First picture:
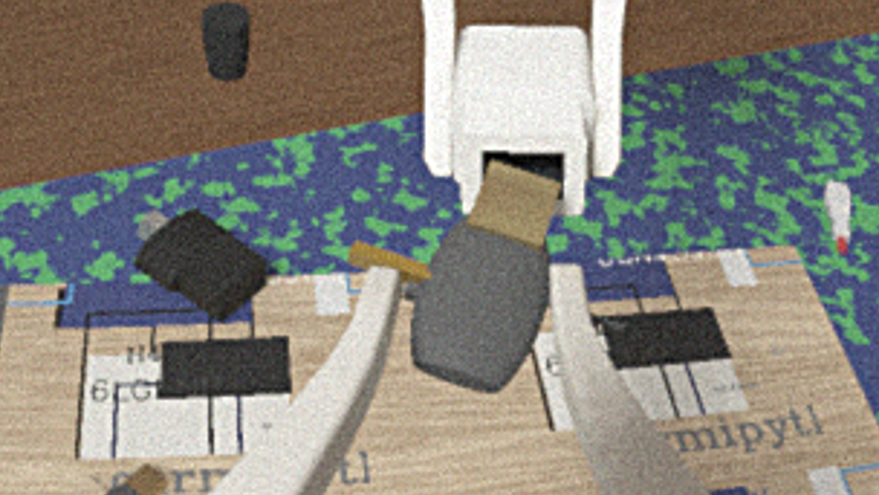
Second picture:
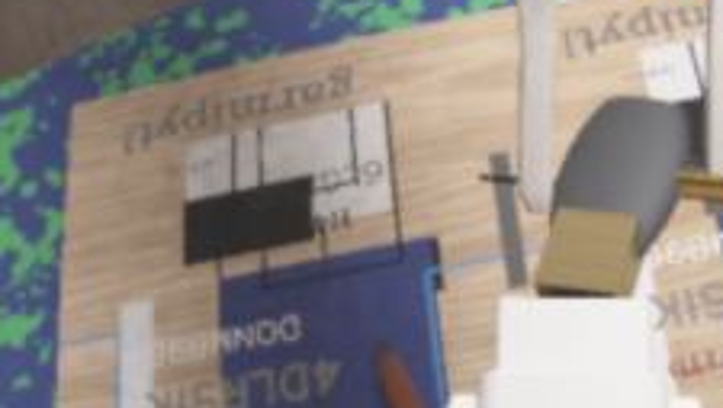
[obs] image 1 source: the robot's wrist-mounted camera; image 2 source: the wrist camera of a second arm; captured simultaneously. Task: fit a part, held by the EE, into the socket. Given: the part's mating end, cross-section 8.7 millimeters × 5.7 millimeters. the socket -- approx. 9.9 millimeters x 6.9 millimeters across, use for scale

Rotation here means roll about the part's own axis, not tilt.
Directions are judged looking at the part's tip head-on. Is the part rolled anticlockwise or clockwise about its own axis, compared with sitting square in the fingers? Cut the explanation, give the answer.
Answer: anticlockwise

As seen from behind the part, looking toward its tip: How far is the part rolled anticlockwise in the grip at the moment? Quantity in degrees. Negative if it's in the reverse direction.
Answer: -10

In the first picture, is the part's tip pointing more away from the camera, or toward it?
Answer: away
